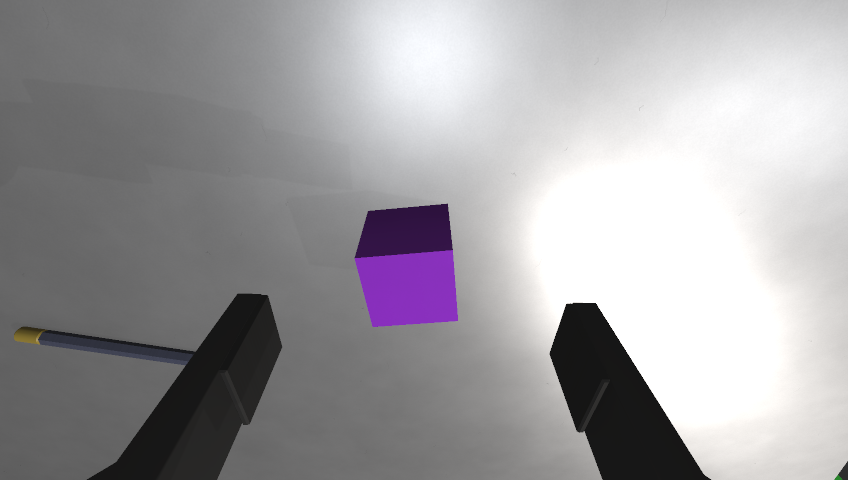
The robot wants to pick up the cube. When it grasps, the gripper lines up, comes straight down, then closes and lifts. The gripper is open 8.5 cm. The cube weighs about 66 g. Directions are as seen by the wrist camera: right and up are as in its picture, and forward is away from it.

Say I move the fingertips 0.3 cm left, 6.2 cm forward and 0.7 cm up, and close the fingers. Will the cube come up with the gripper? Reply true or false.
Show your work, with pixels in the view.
Open fingertips: (323, 277) and (502, 282)
Their height above the table: 3.3 cm
Way in: clear.
The fingers overlap it by 0.9 cm from their tips.
Width at the pads: 4.4 cm
Once gripped, the pads press on it about 5° from head-on.
Weight: about 66 g
Center of mass: (411, 263), 0.1 cm horizontally from the middle of where it's gripped
The pads can hold that.
Answer: true
